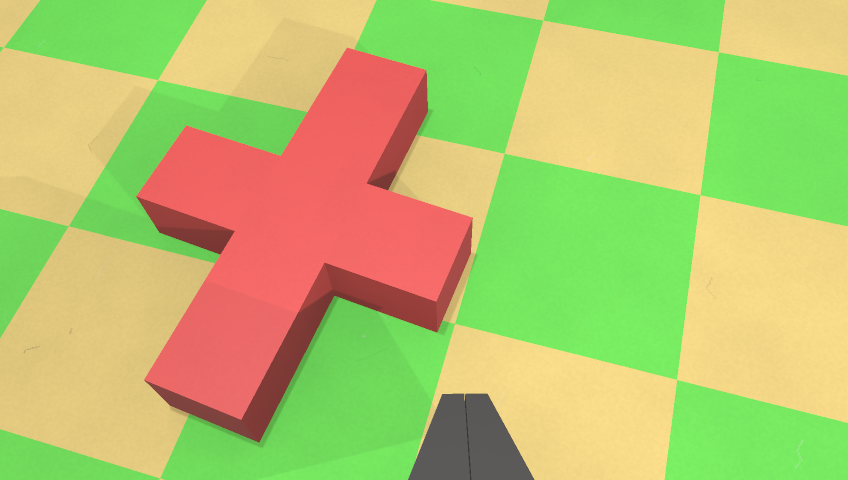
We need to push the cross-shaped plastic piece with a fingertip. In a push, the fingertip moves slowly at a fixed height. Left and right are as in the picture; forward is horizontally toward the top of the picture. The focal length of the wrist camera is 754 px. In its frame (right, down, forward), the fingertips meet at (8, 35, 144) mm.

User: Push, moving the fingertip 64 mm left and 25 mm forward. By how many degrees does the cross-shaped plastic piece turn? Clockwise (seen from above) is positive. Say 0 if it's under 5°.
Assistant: 35

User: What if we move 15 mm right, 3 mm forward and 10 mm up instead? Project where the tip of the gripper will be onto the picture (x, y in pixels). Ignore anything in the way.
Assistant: (546, 389)
